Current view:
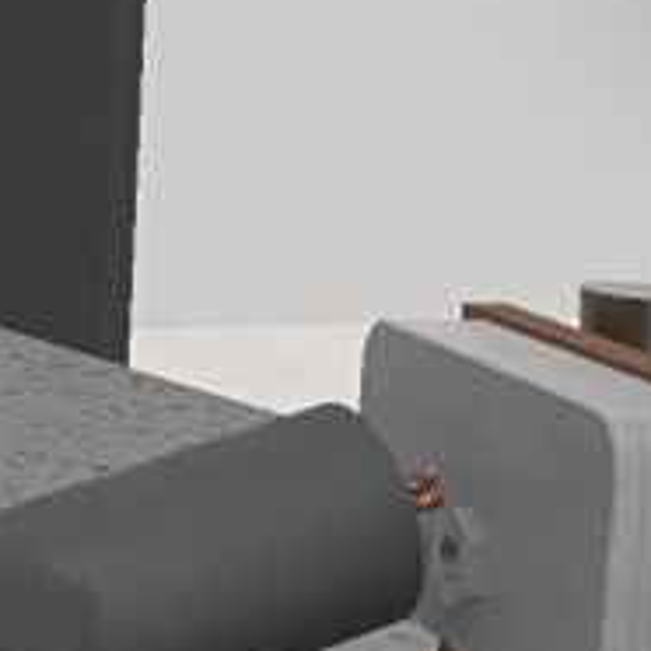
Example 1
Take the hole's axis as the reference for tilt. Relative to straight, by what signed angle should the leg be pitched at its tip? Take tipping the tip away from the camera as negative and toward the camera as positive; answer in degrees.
+7°
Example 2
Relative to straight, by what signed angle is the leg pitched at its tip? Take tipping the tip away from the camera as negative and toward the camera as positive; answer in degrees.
-7°
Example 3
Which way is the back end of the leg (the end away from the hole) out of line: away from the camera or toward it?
Toward it
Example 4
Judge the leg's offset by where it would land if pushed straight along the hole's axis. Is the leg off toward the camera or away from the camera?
away from the camera
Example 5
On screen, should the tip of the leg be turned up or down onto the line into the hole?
down
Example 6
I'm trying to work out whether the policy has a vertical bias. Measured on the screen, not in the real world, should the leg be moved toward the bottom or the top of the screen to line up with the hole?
Bottom
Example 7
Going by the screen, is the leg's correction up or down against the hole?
The correction is down on the screen.
